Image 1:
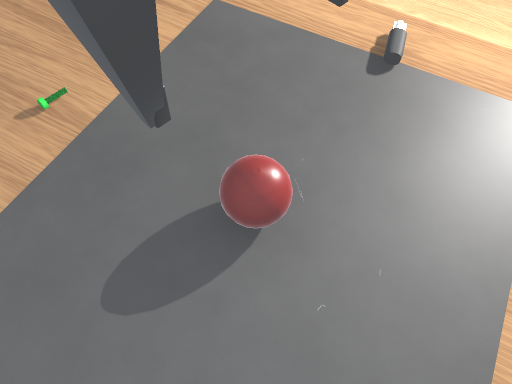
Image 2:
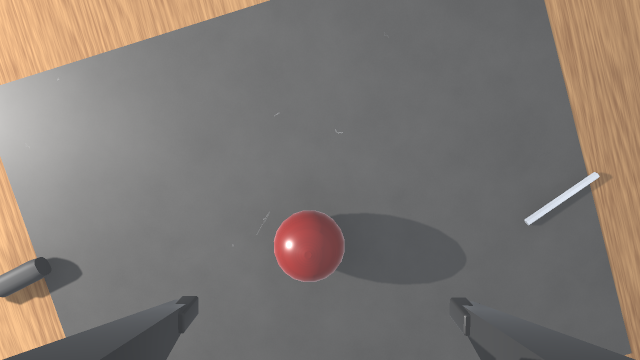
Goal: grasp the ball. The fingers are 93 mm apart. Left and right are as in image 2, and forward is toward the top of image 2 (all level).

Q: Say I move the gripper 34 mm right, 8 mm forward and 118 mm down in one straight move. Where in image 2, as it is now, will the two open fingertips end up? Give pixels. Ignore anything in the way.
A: (305, 223) and (445, 223)

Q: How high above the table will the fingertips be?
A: 26 mm

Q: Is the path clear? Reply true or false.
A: false
